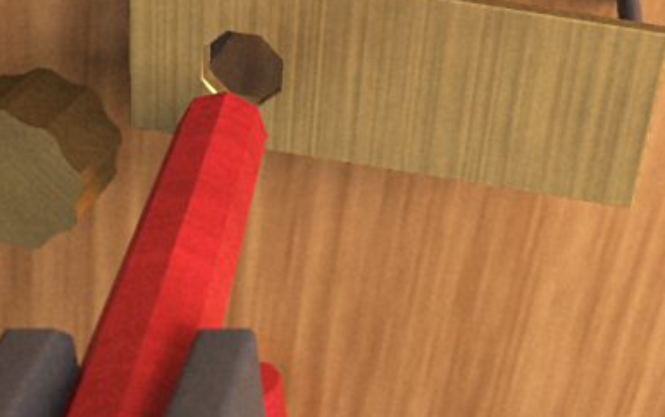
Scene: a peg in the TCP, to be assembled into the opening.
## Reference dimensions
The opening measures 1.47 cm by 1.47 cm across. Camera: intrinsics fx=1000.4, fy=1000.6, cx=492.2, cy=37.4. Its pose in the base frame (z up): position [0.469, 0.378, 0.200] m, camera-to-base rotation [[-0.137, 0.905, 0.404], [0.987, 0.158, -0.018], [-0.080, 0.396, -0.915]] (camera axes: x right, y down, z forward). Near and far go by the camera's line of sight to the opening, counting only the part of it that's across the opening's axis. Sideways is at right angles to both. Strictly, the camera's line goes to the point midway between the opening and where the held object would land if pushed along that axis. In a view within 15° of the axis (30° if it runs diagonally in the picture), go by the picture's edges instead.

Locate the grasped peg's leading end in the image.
[222, 129]
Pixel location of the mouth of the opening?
[241, 70]
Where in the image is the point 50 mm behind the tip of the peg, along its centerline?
[160, 324]
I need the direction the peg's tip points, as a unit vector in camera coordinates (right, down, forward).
[-0.08, -0.42, 0.91]
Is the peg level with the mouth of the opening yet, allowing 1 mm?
No
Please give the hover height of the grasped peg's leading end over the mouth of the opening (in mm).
14.4 mm
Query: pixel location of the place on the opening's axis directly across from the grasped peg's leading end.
[215, 105]
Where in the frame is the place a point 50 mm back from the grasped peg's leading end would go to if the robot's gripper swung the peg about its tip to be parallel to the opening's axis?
[94, 317]
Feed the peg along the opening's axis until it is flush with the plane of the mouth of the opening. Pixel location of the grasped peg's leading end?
[248, 92]
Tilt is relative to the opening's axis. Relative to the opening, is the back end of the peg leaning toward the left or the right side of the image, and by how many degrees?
Toward the right side, 8.4 degrees
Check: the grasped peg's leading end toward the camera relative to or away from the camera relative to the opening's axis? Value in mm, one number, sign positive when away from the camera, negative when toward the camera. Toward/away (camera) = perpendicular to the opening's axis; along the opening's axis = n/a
3.2
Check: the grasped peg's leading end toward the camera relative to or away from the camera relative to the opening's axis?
Away
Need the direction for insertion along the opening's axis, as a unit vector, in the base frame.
[0.00, 0.00, -1.00]
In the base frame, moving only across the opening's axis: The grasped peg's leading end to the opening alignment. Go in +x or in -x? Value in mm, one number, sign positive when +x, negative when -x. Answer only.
-4.3
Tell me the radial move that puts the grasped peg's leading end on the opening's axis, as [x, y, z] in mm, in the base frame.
[-4.3, -1.4, 0.0]
